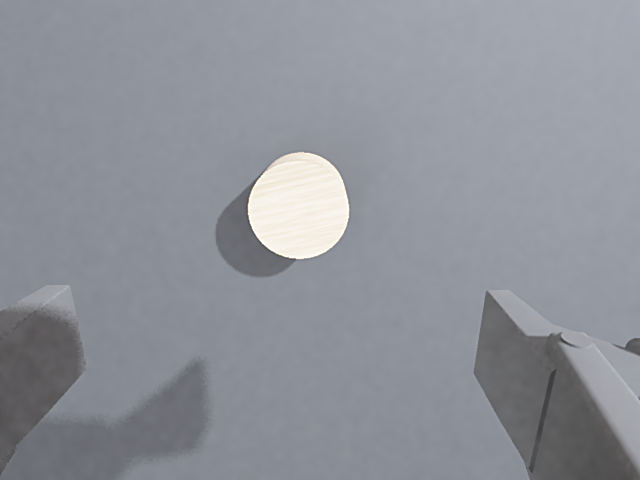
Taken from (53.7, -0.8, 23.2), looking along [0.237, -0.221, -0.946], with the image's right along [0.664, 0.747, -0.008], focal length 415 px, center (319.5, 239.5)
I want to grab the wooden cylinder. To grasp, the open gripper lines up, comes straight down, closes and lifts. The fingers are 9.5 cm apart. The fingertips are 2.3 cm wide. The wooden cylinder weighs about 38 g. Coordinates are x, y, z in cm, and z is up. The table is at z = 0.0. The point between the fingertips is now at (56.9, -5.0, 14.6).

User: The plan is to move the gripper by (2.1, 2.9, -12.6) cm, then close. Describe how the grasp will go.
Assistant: A finger hits the wooden cylinder on the way in.

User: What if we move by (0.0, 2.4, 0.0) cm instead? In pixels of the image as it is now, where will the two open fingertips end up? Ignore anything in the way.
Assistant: (145, 268) and (568, 273)

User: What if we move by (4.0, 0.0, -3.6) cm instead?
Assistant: (231, 351) and (509, 354)
